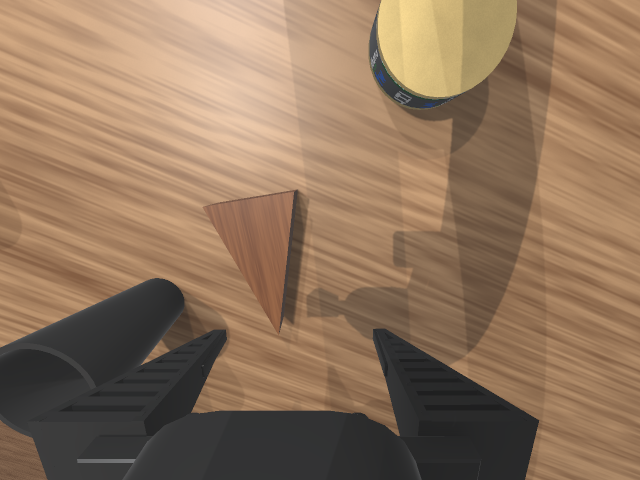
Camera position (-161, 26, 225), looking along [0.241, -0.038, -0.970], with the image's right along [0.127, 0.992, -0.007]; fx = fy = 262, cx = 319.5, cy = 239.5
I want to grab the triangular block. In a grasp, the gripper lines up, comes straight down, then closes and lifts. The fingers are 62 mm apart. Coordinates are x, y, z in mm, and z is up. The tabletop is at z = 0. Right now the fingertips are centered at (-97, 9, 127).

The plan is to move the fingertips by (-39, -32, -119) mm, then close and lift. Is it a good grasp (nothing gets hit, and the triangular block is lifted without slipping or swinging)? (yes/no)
no

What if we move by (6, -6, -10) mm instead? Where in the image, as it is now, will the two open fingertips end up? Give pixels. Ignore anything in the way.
(225, 335) and (358, 334)

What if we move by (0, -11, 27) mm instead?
(166, 386) and (355, 385)

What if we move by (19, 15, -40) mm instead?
(282, 320) and (388, 319)
